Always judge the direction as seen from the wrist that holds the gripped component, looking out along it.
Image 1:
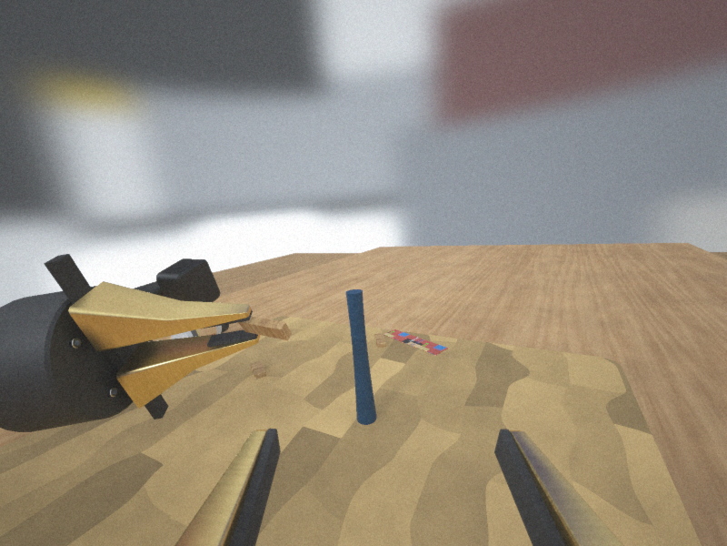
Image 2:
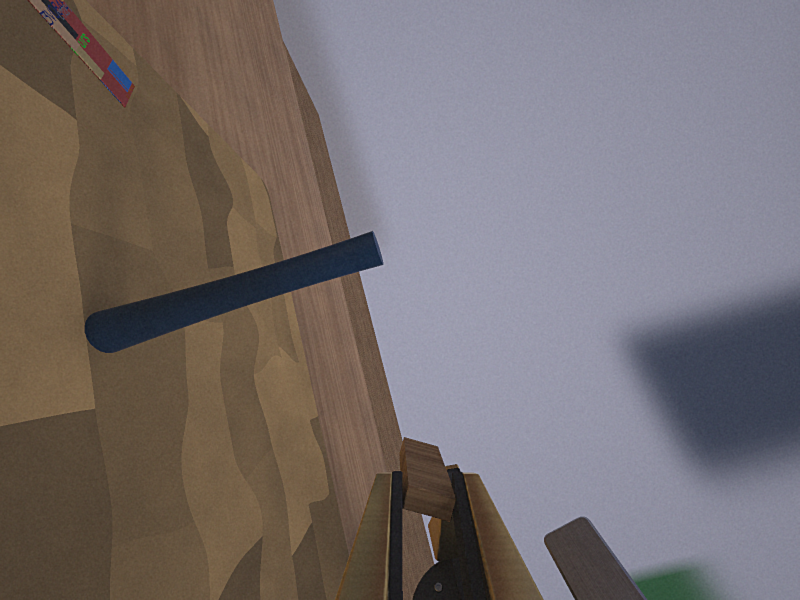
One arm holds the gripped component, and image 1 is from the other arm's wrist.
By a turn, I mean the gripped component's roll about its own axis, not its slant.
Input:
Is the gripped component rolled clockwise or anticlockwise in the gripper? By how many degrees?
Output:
16° clockwise
